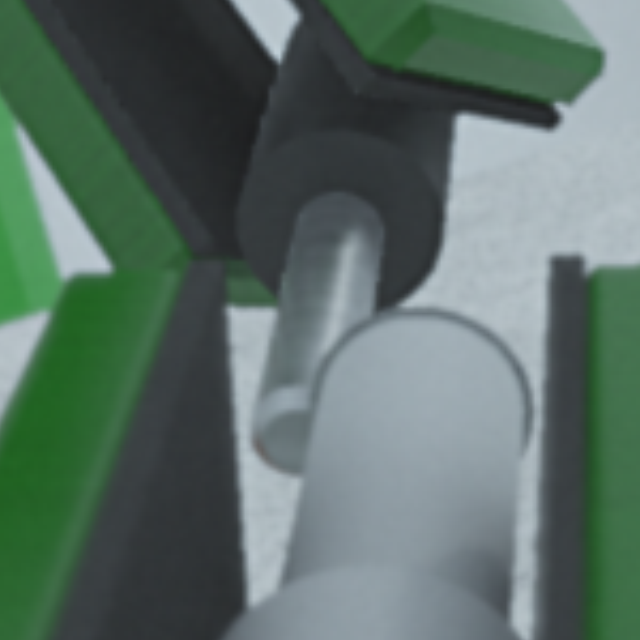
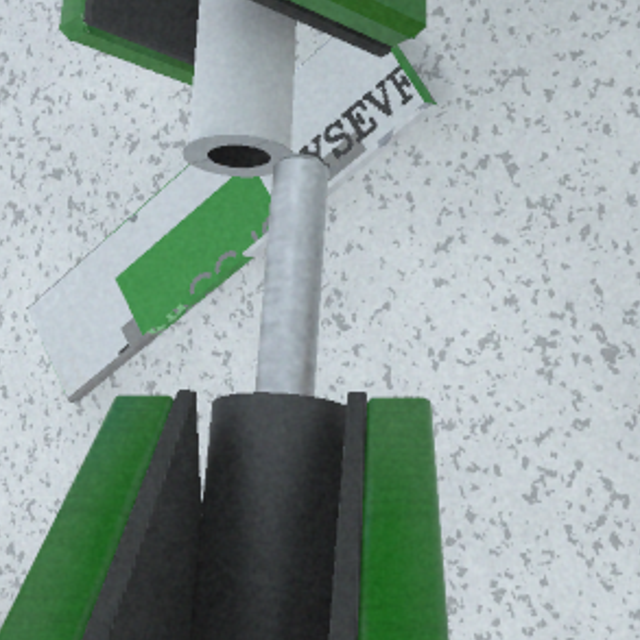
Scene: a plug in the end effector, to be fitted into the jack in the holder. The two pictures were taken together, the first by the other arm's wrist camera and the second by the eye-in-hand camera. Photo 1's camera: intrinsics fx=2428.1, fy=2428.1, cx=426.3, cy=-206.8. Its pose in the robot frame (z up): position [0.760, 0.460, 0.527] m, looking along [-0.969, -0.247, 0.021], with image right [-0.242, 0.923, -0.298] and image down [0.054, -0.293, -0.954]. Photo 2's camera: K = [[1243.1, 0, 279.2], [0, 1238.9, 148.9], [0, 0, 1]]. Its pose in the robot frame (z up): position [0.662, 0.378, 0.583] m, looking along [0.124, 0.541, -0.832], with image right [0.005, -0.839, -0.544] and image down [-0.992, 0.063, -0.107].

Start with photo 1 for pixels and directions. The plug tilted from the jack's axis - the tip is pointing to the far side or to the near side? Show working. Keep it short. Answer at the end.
Tip at (298, 441)
30 mm back along its center line: (362, 117)
If it were straight, that would be at (368, 141)
The difference has a component of 22.9 px to the near side
At about 18.54 px/mm, that's 22.9 / 18.54 = 1.2 mm
Its rear end leans asin(1.2 / 30) = 2° that way, so its tip points to the far side
Answer: far side

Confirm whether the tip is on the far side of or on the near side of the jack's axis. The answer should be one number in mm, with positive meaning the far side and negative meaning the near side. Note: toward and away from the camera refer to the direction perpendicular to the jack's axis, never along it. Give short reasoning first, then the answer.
Photo 1: tip at (298, 441), jack at (421, 410)
Photo 2: tip at (301, 161), jack at (239, 156)
Let g be the gap along the axis, d the offset away from photo 1's camera, and s the offset to the right in photo 1
s ≈ -4.4 mm
In photo 1 it looks -1.8 mm out along the axis: 0.48 g - 0.88 d - 0.04 s = -1.8
In photo 2 it looks 0.1 mm out along the axis: 0.93 g + 0.15 d + 0.33 s = 0.1
Solving: g = 1.2 mm, d = 2.9 mm
Answer: 2.9
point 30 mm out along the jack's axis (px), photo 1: (463, 112)
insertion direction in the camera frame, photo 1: [-0.07, 0.25, -0.97]
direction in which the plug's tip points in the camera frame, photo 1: [-0.06, 0.29, -0.96]
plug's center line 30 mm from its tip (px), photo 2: (269, 599)
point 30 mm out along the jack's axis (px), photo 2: (213, 580)
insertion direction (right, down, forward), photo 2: [0.04, -0.93, 0.37]
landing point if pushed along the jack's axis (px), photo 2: (302, 146)
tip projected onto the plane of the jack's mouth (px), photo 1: (294, 457)

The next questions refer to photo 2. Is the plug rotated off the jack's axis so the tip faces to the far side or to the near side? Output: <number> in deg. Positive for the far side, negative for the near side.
2

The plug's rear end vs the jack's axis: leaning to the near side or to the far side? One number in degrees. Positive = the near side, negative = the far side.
2
